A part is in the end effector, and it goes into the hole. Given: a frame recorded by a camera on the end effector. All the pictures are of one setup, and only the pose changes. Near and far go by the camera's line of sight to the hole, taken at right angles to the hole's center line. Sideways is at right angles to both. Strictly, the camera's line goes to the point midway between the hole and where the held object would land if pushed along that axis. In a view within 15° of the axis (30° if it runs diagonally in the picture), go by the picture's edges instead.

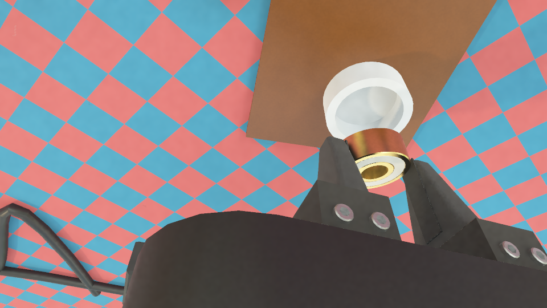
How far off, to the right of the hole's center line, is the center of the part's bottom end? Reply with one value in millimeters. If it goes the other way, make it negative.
-3.4

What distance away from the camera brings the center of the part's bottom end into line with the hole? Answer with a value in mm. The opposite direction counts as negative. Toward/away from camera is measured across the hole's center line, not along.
-4.3

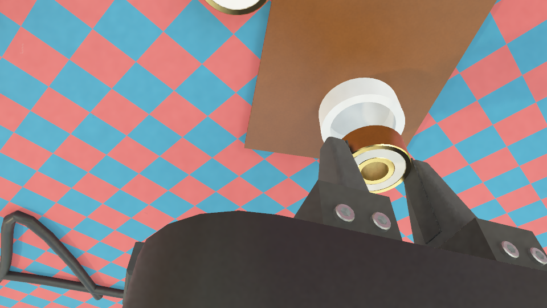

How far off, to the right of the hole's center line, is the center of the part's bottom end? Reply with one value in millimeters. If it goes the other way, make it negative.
0.0

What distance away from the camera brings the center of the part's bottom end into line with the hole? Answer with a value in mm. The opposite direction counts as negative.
0.0

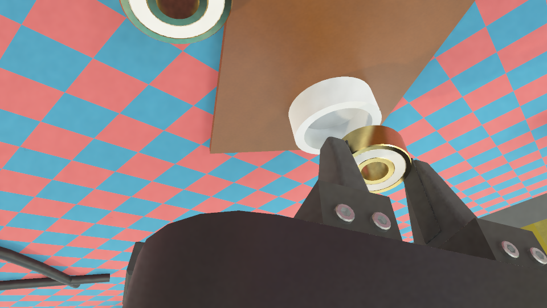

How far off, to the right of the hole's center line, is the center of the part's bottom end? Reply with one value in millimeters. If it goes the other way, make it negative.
6.9

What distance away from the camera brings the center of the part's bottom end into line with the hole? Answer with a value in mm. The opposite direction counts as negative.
-6.4

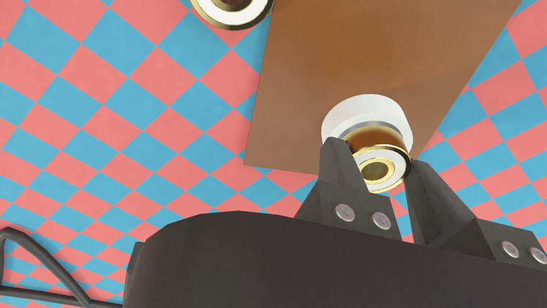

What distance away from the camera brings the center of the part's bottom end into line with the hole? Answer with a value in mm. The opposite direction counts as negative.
0.2

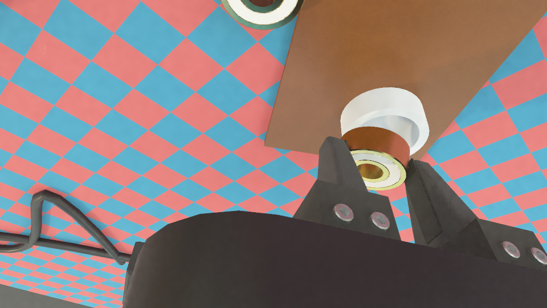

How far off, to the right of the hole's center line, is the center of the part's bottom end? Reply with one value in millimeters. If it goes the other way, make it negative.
-4.1

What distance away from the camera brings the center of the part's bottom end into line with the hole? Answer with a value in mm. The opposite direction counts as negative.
5.1
